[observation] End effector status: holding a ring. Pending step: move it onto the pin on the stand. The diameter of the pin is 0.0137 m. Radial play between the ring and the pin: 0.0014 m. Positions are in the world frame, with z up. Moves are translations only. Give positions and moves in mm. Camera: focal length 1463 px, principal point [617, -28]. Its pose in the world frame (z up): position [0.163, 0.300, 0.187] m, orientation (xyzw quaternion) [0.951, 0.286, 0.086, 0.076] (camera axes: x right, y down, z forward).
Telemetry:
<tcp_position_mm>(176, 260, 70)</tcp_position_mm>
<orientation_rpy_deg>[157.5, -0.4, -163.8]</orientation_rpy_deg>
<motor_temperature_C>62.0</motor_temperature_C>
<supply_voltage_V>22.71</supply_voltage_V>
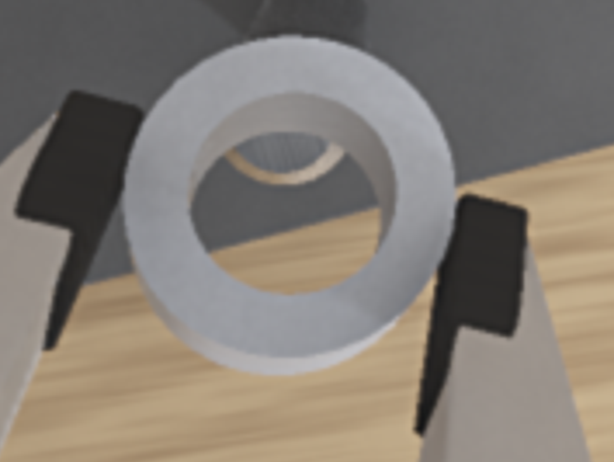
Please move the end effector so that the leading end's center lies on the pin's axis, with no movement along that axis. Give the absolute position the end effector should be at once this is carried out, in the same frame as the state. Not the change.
(172, 263, 70)
